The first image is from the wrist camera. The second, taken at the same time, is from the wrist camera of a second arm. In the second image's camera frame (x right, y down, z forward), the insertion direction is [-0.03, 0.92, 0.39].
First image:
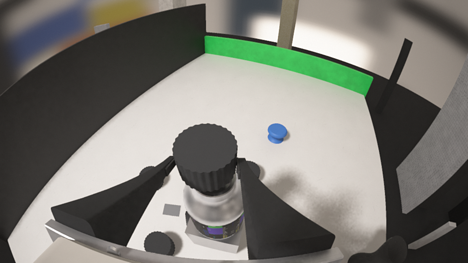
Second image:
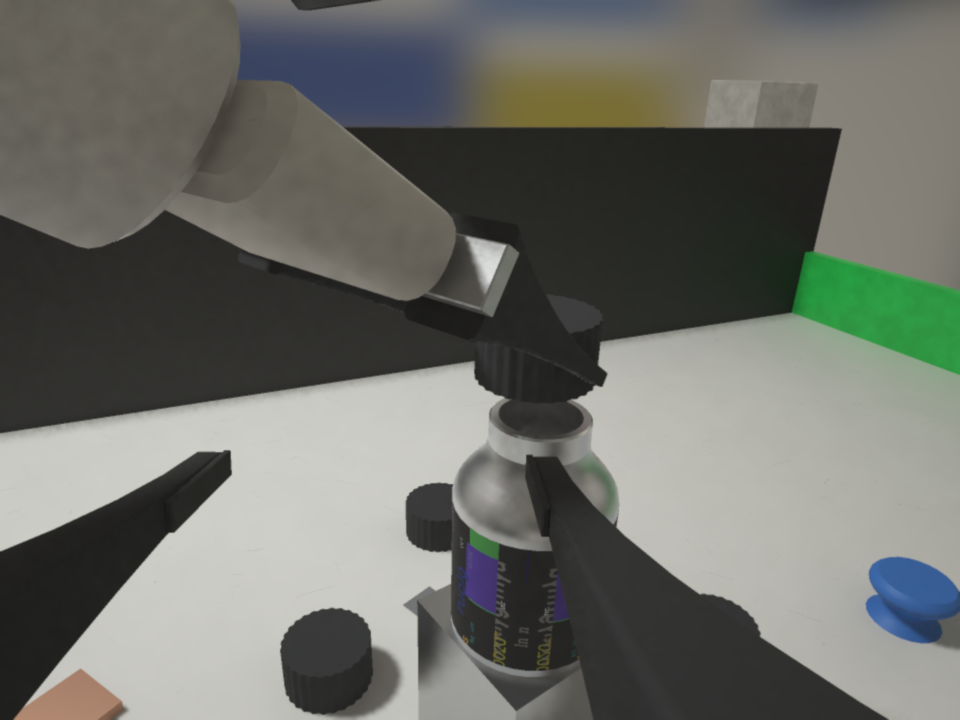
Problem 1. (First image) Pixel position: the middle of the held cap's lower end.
(207,166)

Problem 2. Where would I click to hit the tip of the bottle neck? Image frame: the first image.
(213,176)

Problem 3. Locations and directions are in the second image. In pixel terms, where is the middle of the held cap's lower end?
(534,376)

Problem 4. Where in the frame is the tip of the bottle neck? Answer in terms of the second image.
(540,414)

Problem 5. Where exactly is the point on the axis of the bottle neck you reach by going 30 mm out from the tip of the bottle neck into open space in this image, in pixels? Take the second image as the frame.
(545,354)

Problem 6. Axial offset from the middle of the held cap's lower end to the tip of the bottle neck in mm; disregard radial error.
18.0 mm

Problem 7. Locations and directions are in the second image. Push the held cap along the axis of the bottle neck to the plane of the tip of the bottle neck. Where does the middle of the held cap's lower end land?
(532,411)

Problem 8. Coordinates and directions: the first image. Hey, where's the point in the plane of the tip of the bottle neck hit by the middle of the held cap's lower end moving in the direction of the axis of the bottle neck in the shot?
(208,176)

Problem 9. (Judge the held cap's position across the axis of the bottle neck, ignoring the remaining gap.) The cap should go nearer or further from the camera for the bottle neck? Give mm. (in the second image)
Nearer, 2.7 mm.

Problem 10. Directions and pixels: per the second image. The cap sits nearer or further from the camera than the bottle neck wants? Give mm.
Further, 2.7 mm.

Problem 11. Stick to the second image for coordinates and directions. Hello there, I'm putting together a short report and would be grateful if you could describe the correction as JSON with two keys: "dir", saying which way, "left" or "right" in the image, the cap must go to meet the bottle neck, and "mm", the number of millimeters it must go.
{"dir": "right", "mm": 4.0}

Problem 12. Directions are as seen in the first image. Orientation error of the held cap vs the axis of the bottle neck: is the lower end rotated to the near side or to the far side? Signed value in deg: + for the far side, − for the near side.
0
